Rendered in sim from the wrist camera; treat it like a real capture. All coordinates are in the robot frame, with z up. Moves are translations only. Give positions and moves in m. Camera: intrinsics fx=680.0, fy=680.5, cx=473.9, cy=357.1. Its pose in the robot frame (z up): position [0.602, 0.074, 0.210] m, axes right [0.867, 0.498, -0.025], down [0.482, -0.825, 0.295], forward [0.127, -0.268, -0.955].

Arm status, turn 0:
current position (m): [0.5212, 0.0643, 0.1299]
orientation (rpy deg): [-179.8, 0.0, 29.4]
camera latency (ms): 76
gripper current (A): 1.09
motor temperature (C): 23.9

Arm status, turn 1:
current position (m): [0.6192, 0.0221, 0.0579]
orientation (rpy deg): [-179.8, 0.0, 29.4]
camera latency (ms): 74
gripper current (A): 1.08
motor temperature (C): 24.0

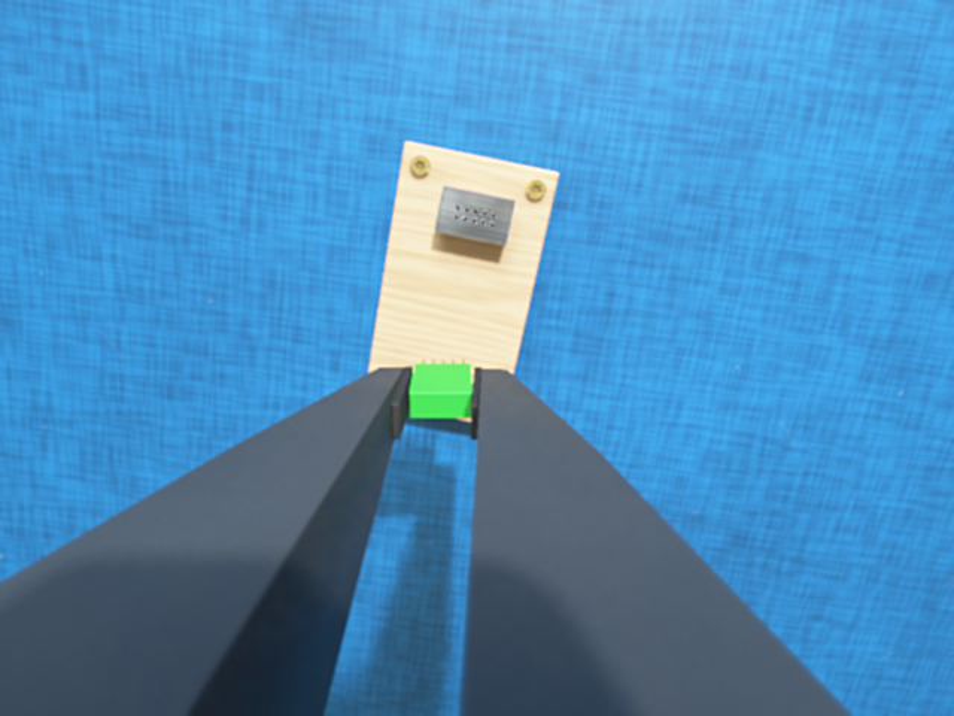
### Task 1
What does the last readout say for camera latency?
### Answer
74 ms
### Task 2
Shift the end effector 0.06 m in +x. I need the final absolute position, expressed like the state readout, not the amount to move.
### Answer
[0.6792, 0.0221, 0.0579]
